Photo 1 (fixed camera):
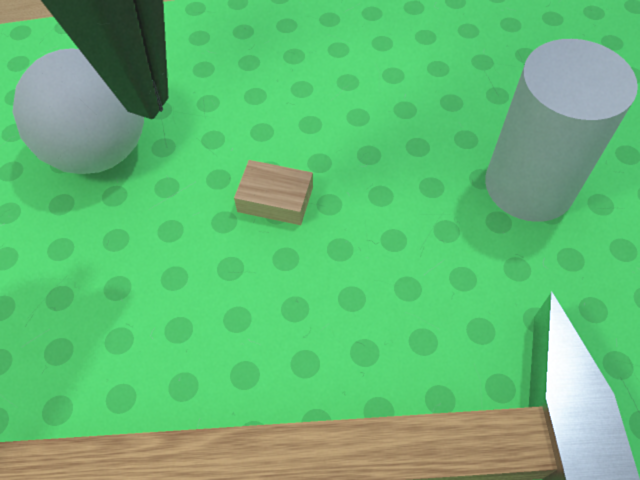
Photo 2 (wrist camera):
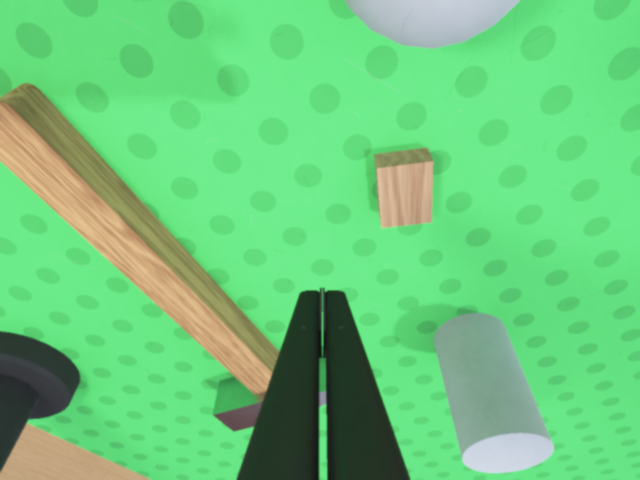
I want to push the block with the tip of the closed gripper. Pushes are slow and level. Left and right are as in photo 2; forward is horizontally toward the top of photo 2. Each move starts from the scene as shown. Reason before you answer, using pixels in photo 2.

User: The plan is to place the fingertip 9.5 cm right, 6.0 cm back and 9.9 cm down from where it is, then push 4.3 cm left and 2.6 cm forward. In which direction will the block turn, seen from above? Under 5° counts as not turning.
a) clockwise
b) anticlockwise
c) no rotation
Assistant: Center of mass: (403, 189)
Path: (490, 240) to (419, 203)
Looking along the push, its line passes 0.2 cm left of the center of mass.
The fingertip meets that side 39° from head-on, so it slides along it, and the force ends up left of the center of mass.
That turns it clockwise.
Answer: a

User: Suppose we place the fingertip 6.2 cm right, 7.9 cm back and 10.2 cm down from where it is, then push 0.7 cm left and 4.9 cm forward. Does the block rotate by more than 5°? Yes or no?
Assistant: Center of mass: (403, 189)
Path: (425, 263) to (426, 194)
Looking along the push, its line passes 1.2 cm right of the center of mass.
Pushing on the right turns it counterclockwise.
Answer: Yes

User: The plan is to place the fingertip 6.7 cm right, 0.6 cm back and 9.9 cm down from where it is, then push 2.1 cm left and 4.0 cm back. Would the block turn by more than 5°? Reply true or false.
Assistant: Center of mass: (403, 189)
Path: (462, 154) to (406, 221)
Looking along the push, its line passes 1.2 cm left of the center of mass.
Pushing on the left turns it clockwise.
Answer: true

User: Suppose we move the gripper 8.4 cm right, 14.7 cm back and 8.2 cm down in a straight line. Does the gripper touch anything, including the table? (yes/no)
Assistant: Path of the gripper's tip: (322, 301) to (448, 359)
Height above the table: 10.8 cm to 2.6 cm
After 16.6 cm, a finger hits the cylinder at (482, 440).
Answer: yes

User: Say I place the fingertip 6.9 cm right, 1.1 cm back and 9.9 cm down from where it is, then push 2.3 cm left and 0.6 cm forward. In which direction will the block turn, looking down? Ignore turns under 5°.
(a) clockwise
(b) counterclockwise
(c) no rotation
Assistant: Center of mass: (403, 189)
Path: (464, 163) to (419, 153)
Looking along the push, its line passes 2.2 cm right of the center of mass.
Pushing on the right turns it counterclockwise.
Answer: b
